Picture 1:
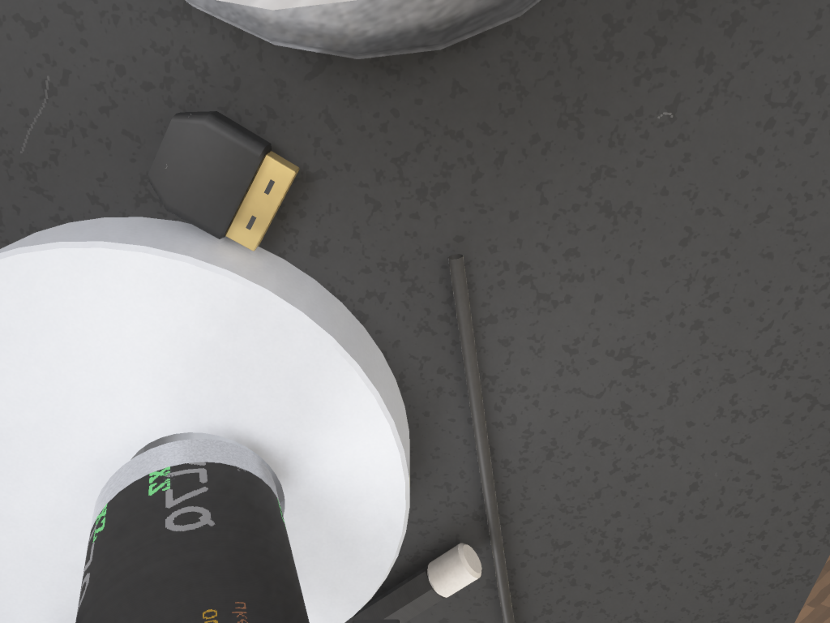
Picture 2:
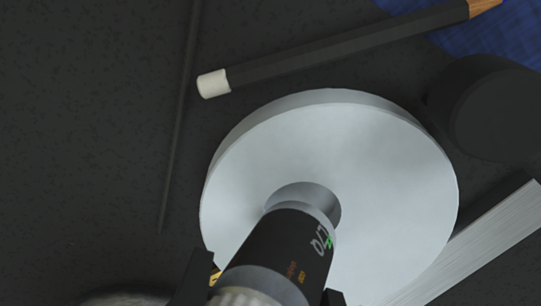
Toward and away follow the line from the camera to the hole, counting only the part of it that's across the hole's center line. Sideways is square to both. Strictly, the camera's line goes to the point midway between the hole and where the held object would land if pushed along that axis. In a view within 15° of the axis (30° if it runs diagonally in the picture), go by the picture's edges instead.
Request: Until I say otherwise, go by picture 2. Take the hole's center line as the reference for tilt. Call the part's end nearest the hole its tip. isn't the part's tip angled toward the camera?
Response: no
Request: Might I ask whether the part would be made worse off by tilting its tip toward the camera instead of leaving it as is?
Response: No
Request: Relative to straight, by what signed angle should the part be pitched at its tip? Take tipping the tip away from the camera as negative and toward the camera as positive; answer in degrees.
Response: +12°
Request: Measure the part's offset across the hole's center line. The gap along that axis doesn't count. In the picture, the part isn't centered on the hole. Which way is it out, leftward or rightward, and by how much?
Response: Leftward, 3.4 mm
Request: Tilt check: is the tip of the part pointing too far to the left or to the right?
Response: right
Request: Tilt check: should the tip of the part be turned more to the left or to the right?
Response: left
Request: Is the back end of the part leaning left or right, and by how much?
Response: Left, 17°
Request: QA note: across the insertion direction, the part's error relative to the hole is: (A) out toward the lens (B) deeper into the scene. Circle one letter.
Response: B
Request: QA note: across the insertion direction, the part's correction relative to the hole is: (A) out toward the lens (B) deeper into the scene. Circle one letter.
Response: A
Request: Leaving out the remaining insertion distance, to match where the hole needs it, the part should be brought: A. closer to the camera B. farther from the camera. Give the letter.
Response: A
